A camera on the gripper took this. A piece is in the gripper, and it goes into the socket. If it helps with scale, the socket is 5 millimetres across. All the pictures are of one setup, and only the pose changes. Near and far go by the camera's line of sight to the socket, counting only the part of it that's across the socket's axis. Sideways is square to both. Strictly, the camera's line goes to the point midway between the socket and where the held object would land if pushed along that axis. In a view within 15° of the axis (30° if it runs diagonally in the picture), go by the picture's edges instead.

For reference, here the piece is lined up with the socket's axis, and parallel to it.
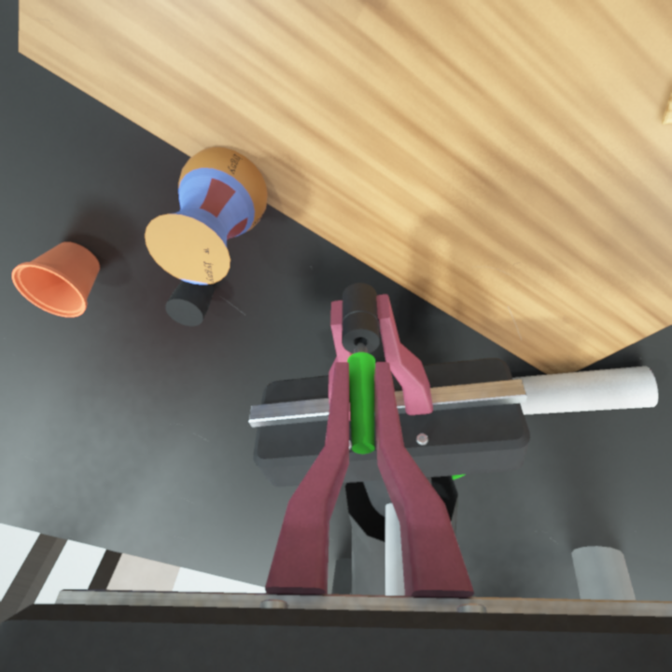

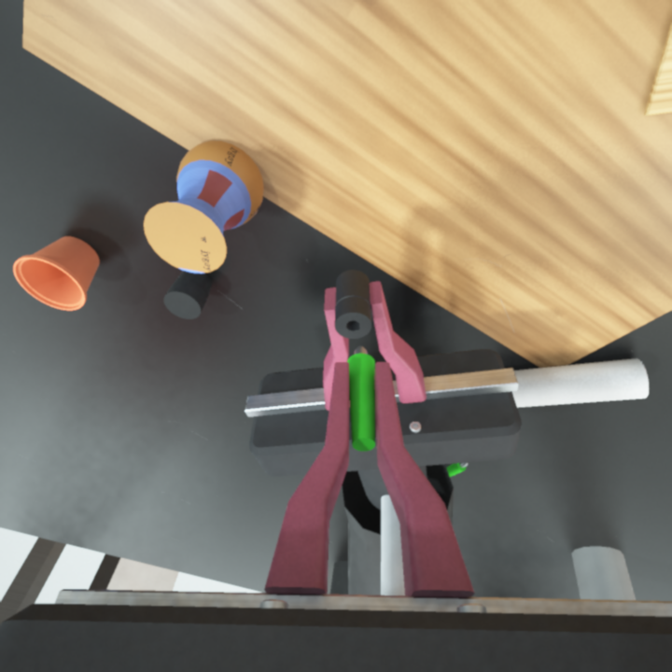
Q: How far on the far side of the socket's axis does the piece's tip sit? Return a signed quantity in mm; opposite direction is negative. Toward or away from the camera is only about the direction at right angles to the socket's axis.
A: 3
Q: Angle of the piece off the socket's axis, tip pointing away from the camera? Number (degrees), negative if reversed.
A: 4.3
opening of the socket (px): (353,326)
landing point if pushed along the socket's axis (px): (359,331)

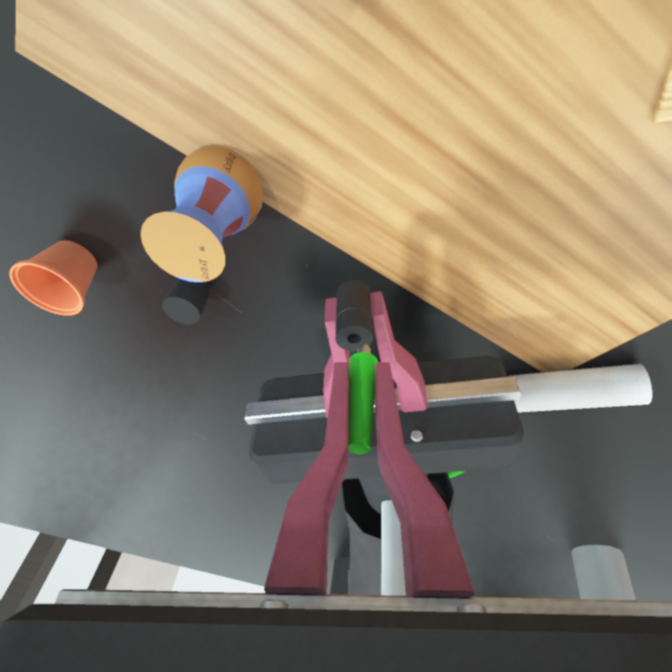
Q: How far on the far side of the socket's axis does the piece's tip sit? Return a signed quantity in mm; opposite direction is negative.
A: 0
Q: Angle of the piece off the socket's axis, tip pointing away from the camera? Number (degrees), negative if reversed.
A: -0.3
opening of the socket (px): (354,339)
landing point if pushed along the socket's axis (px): (364,338)

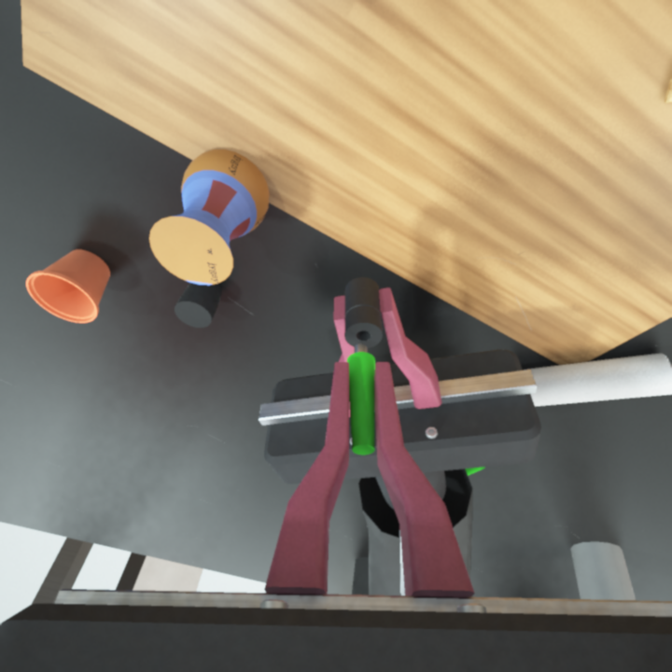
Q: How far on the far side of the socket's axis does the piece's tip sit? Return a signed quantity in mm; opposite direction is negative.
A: 1
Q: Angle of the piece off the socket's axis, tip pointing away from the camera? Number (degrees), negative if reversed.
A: -2.5
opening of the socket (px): (363,336)
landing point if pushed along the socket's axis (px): (360,337)

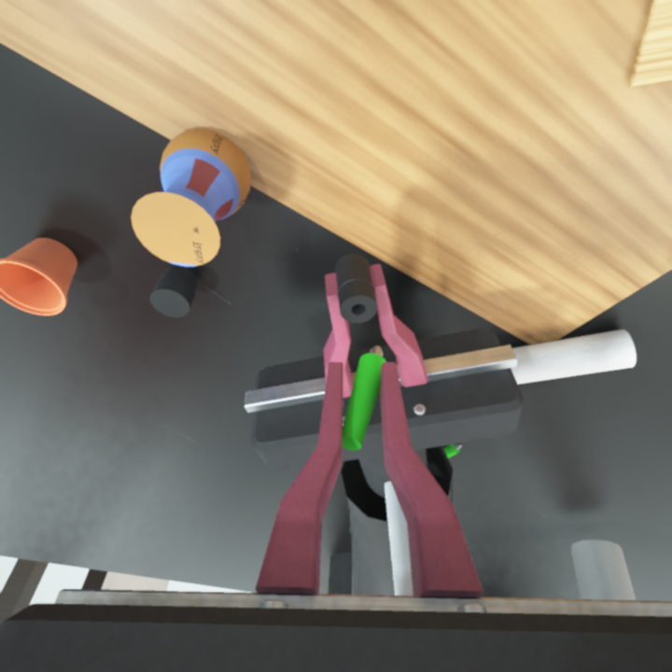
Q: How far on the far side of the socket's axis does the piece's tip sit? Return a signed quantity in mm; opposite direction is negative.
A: 8
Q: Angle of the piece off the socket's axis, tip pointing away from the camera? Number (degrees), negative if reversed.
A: 6.0
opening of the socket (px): (358,309)
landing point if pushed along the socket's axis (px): (373,324)

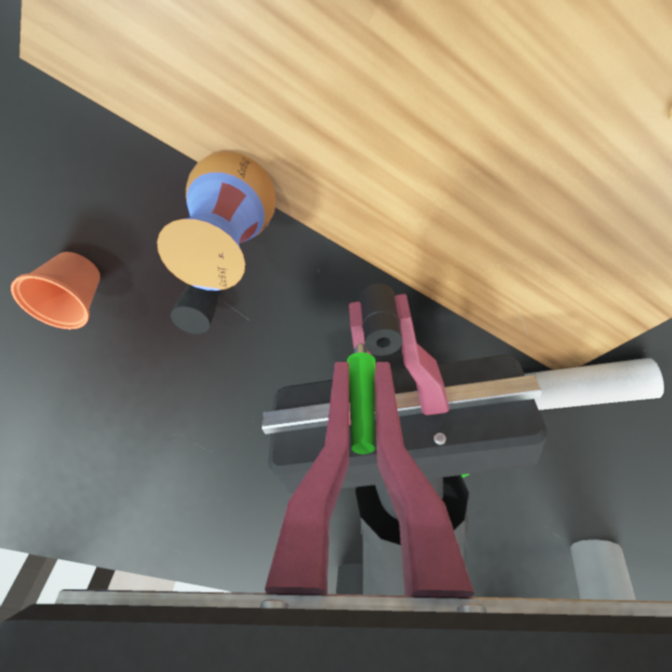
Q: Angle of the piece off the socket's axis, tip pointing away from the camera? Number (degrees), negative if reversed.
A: -0.3
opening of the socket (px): (383,342)
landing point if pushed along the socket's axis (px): (360,344)

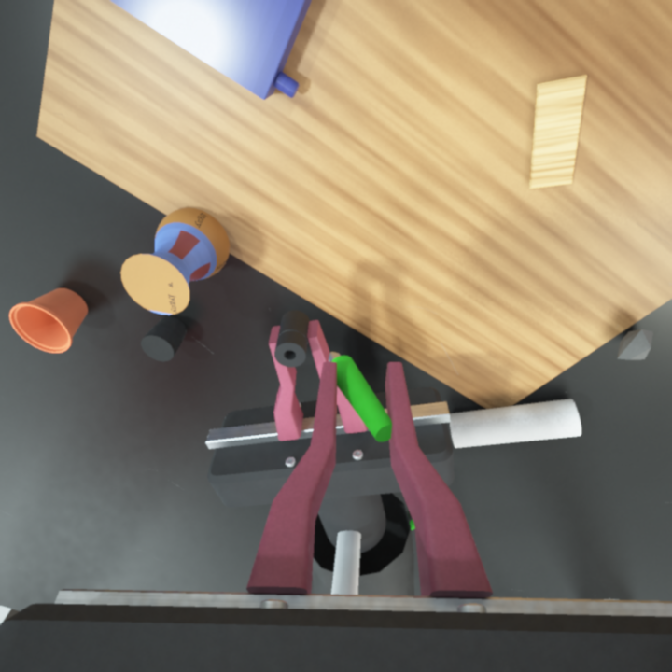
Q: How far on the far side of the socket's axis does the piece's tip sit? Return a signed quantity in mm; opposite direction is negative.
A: -21
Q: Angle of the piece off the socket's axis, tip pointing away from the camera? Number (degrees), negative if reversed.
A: 5.4
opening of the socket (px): (289,355)
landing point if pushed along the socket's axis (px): (333,317)

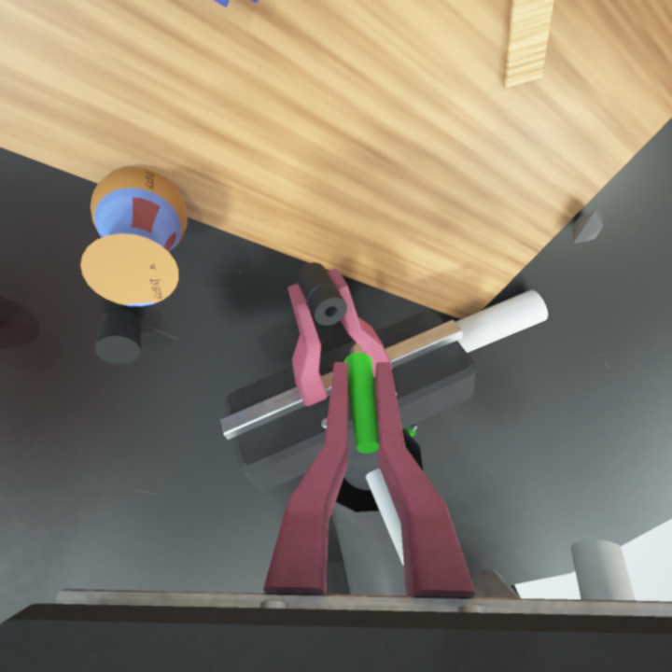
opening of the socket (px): (331,311)
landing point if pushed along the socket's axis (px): (335,310)
